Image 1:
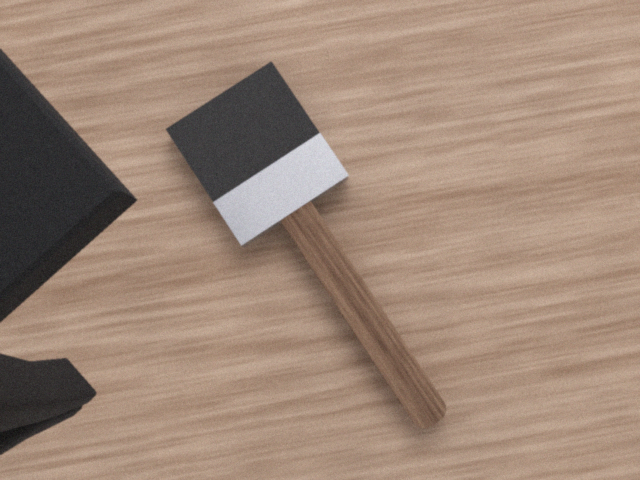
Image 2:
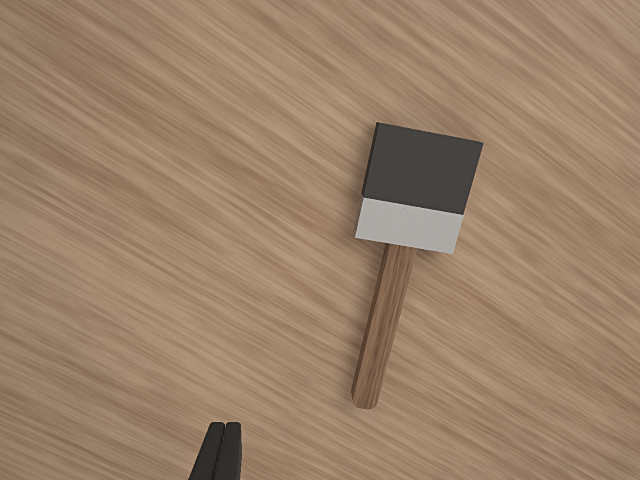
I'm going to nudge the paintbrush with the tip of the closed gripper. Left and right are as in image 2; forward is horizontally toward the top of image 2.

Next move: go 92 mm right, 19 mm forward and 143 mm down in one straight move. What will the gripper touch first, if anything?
Nothing
